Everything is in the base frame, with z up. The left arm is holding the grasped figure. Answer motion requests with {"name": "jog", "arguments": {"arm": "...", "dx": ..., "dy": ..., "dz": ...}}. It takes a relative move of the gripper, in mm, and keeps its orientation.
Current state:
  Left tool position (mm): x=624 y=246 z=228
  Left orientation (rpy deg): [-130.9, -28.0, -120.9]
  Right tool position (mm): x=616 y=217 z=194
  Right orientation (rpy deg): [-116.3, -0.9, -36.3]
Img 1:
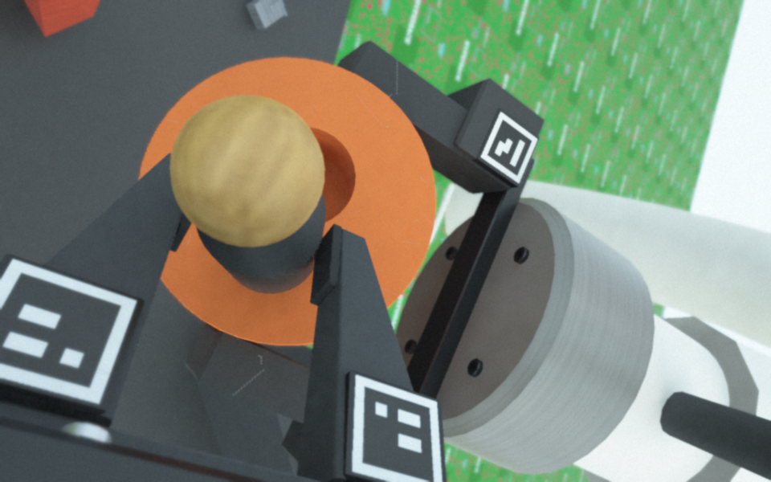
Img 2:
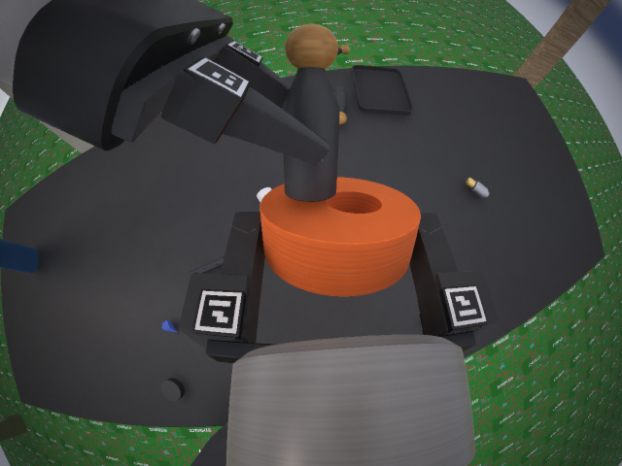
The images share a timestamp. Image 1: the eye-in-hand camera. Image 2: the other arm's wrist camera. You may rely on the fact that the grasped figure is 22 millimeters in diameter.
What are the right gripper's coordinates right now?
x=616 y=217 z=194
